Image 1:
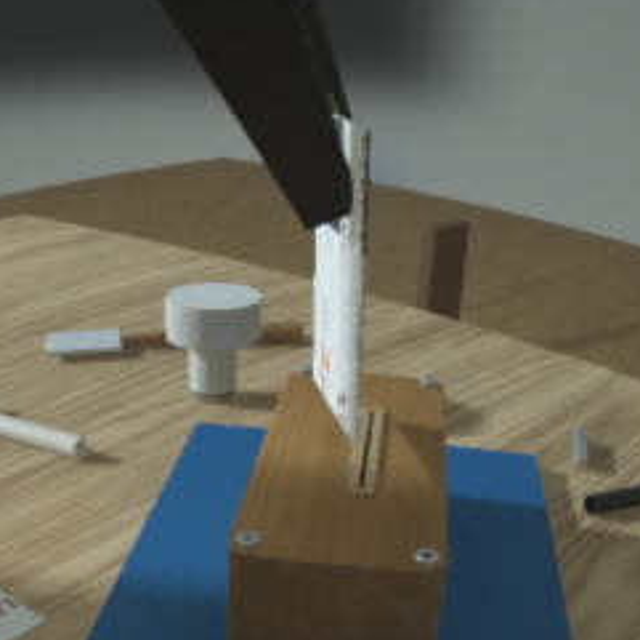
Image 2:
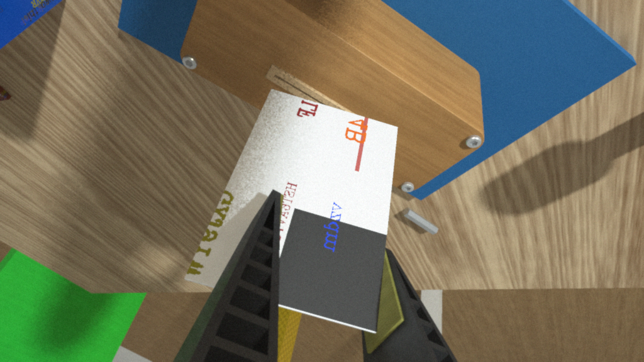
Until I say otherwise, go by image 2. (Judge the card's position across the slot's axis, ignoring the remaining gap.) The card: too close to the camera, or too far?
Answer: Too close
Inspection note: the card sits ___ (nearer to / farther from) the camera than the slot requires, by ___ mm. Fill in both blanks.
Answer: Nearer to, 10.2 mm
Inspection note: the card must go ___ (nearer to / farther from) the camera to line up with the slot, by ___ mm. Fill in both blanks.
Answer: Farther from, 10.2 mm
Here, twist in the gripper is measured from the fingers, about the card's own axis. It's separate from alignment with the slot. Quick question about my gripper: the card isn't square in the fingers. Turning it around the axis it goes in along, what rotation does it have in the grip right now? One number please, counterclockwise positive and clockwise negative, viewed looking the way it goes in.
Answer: 18°
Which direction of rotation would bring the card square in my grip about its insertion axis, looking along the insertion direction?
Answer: Clockwise
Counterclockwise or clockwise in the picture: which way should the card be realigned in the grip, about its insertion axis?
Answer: clockwise
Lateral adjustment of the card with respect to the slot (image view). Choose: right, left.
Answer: Left
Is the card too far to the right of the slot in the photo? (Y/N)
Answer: Y
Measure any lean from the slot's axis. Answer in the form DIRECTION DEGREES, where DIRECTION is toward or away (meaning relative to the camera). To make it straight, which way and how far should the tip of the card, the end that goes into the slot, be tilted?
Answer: toward 2
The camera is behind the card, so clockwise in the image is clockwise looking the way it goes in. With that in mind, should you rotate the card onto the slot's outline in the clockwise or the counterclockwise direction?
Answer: Rotate it in the clockwise direction.
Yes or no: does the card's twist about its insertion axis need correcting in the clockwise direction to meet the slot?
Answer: Yes
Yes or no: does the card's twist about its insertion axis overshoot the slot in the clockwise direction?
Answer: No
